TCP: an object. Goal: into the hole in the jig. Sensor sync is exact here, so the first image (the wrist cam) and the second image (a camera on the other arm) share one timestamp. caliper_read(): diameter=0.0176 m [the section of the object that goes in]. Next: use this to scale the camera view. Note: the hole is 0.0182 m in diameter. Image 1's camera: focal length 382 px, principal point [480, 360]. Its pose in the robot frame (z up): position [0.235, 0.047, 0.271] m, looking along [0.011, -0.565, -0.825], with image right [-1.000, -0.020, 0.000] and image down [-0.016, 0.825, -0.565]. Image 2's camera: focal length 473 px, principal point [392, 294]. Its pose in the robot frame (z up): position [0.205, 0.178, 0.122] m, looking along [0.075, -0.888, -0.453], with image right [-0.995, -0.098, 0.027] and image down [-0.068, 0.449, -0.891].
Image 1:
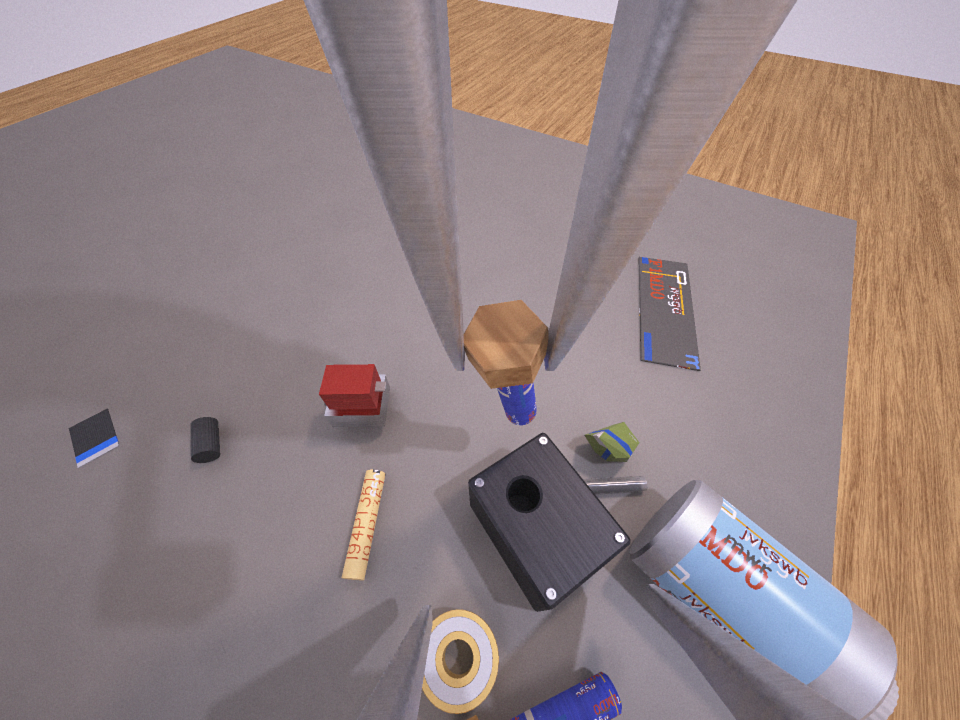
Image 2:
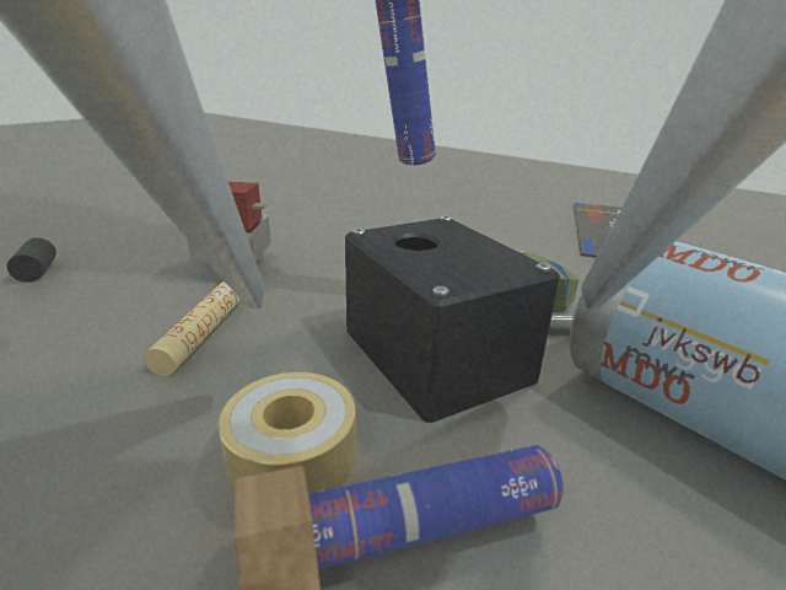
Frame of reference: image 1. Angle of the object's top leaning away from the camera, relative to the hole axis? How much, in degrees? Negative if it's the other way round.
-10
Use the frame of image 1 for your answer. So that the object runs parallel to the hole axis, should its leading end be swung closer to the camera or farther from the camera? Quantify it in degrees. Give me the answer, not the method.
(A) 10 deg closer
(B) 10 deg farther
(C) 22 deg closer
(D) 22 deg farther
A
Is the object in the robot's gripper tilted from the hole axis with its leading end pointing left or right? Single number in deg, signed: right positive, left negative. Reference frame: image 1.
+7
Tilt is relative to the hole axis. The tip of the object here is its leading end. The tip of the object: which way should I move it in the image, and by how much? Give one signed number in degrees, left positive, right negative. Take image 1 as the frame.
7°
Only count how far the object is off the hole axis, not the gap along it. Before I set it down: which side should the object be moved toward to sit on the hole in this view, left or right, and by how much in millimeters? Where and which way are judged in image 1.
Right, 13.0 millimeters
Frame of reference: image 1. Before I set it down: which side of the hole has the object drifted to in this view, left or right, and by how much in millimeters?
Left, 13.0 millimeters
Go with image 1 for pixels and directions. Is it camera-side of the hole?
No.
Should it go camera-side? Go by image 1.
Yes.
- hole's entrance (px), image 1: [524, 493]
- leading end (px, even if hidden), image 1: [521, 411]
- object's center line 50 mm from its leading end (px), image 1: [512, 373]
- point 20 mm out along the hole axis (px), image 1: [528, 483]
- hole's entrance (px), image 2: [416, 241]
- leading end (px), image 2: [417, 160]
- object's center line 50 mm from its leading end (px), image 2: [402, 42]
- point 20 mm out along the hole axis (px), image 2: [418, 195]
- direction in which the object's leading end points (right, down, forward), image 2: [0.15, 0.83, 0.54]
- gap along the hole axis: 26.5 mm
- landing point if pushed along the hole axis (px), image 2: [414, 214]
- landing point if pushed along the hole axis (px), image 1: [517, 430]
